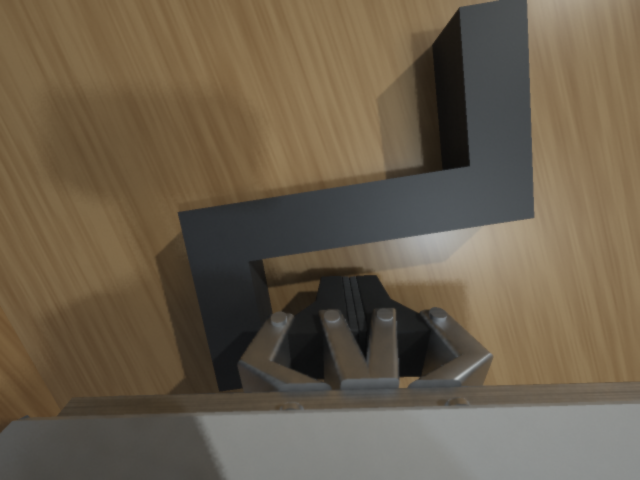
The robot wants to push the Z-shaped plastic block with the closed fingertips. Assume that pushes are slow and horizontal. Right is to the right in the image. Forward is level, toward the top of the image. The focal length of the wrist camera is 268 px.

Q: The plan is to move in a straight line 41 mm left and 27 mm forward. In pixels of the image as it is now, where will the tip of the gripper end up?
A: (239, 228)

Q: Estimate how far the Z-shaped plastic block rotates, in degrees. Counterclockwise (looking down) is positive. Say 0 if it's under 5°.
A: -23

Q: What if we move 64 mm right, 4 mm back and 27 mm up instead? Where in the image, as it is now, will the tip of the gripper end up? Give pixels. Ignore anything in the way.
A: (581, 342)

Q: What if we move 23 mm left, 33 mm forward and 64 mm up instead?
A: (230, 233)

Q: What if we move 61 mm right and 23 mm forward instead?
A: (511, 237)
